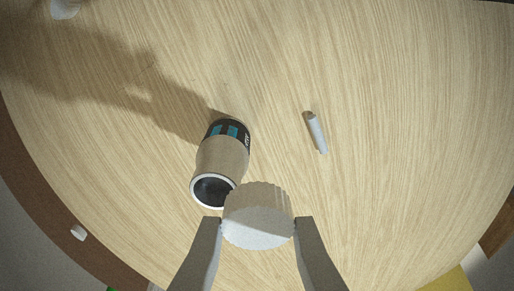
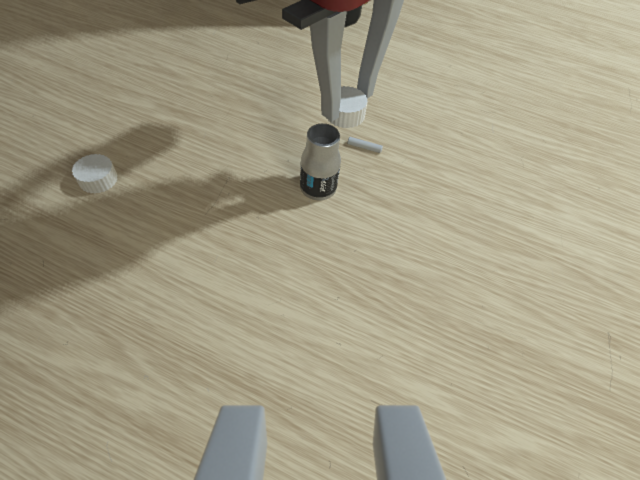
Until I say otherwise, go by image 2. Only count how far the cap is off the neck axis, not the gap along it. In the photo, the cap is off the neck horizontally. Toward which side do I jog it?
The left side
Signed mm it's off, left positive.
-14.0 mm
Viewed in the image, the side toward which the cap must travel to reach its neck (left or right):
Left
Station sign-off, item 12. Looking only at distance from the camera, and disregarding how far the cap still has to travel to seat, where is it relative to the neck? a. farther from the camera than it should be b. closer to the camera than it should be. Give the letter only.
a
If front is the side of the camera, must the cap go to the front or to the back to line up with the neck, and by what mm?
To the front, 16.1 mm.
